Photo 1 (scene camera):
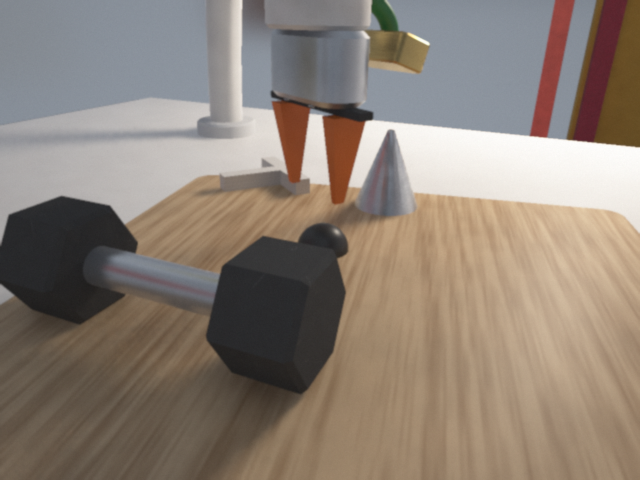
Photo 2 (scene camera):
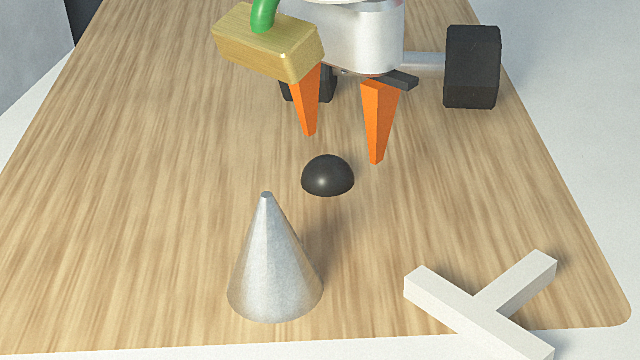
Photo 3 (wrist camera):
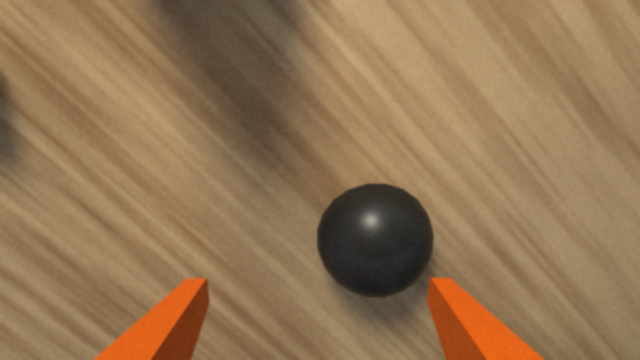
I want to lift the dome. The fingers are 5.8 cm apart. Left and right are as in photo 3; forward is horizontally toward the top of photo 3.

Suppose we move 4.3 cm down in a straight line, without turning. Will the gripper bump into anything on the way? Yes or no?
Yes
